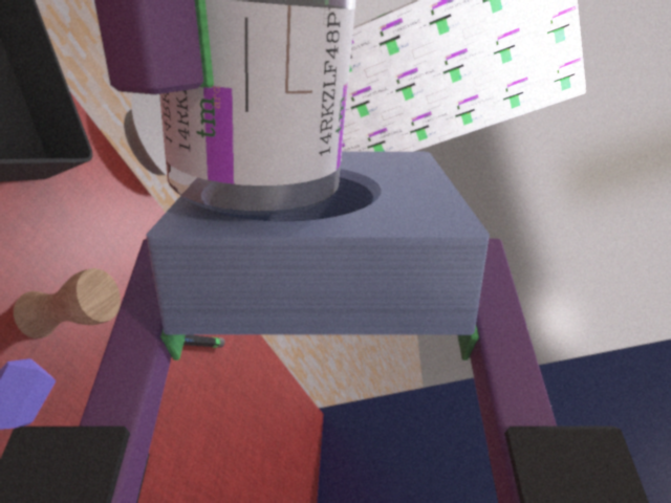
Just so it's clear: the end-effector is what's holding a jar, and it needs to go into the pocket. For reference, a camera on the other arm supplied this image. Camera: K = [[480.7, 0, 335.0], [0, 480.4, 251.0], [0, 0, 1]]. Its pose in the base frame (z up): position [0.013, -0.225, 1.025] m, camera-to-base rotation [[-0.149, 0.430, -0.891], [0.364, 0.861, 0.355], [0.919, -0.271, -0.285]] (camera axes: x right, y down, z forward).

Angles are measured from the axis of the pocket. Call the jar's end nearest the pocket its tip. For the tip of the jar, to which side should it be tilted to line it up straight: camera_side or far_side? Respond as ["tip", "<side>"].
["tip", "camera_side"]
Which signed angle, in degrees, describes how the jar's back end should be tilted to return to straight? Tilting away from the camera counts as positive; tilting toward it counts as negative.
+3°
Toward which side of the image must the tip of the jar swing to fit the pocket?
Right
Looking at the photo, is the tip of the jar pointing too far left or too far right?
It's pointing too far left.
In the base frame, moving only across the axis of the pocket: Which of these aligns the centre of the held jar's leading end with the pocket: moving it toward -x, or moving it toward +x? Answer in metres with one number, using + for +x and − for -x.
-0.0067
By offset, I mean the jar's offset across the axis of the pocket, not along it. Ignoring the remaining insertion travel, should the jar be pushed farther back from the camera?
Yes.
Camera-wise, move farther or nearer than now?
Farther
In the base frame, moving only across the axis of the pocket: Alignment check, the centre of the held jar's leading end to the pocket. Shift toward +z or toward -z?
+z
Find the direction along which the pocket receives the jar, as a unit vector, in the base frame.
[0.01, 0.93, -0.37]
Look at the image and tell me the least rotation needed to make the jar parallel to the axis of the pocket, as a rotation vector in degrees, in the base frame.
[5, -1, -2]
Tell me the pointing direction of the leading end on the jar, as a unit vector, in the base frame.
[-0.03, 0.89, -0.45]
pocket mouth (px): [292, 188]
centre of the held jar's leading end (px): [255, 184]
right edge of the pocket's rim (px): [371, 185]
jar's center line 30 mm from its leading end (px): [255, 55]
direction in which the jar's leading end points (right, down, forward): [-0.08, 0.88, 0.47]
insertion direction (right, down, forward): [0.00, 0.90, 0.43]
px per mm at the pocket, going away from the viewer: 1.2
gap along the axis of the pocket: 0.0028 m
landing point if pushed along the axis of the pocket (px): [256, 195]
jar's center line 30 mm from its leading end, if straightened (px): [245, 54]
